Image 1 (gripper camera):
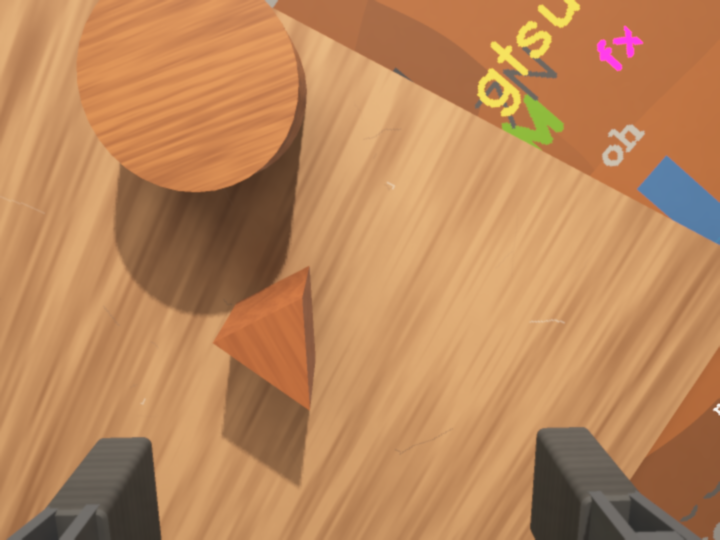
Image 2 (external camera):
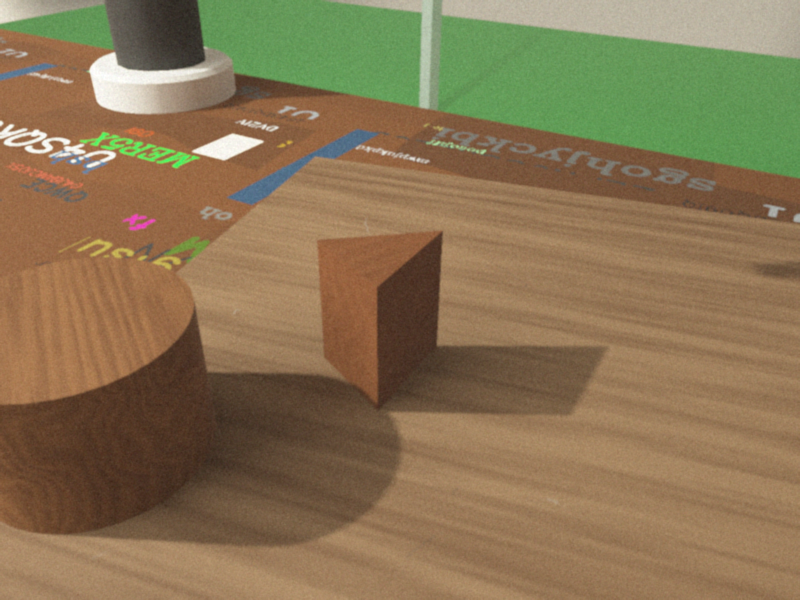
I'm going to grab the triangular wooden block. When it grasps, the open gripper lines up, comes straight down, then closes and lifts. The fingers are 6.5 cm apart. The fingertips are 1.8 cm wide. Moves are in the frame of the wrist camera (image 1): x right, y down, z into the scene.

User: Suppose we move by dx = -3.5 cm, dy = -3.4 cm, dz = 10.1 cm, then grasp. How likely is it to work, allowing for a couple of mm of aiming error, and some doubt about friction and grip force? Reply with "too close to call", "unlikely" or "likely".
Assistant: too close to call

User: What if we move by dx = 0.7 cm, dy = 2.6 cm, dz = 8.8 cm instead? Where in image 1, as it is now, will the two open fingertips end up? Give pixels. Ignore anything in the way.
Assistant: (275, 467) and (475, 462)

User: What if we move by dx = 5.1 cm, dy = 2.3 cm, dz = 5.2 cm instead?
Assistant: (420, 503) and (665, 497)

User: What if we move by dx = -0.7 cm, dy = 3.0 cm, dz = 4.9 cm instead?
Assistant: (197, 534) and (450, 527)

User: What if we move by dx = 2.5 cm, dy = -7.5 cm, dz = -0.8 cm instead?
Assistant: (298, 34) and (700, 33)
